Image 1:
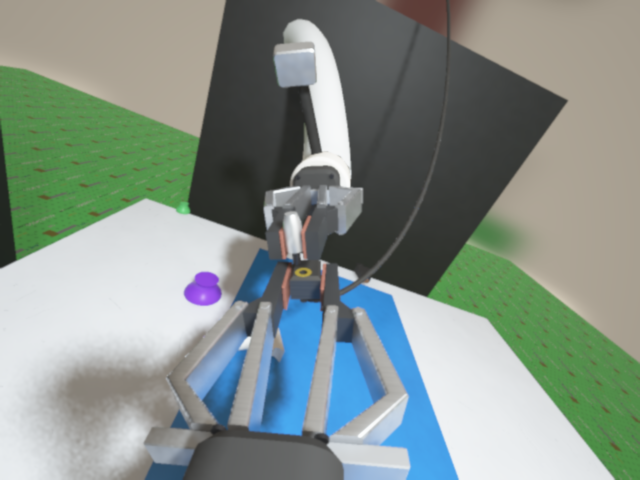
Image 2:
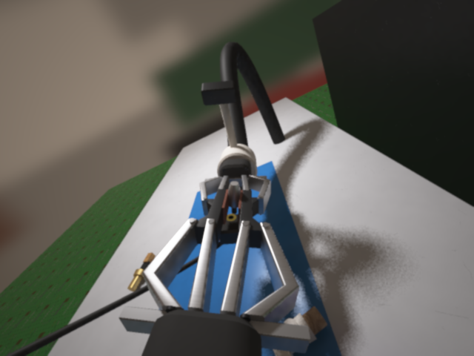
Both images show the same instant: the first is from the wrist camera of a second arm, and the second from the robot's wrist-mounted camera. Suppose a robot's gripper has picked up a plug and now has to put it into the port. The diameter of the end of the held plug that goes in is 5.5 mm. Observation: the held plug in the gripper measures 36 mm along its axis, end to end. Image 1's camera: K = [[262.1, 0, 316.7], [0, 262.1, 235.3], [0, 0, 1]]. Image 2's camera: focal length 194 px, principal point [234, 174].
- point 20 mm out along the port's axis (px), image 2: [229, 202]
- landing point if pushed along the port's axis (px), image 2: [234, 217]
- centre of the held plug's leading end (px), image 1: [297, 263]
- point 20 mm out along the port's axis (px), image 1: [302, 245]
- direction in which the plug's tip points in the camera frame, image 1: [0.08, 0.91, 0.40]
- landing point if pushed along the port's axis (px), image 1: [297, 271]
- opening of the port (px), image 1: [303, 272]
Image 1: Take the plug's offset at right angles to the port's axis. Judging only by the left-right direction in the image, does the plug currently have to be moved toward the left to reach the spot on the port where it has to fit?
No
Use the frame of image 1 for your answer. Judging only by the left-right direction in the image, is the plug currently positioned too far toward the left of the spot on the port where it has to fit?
Yes
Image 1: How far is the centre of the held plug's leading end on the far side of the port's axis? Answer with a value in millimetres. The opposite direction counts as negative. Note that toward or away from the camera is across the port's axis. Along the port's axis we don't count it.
0.9
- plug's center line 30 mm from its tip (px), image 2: [234, 188]
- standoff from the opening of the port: 6.3 mm
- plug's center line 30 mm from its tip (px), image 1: [291, 222]
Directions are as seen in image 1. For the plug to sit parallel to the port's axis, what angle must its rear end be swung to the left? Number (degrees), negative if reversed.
-5
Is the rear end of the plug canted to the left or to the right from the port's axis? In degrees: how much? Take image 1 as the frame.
left, 5°
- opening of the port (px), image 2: [231, 217]
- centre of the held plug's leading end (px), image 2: [234, 212]
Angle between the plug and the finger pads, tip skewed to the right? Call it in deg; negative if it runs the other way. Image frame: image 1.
1
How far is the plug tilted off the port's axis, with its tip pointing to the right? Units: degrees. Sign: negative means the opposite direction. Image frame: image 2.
-5
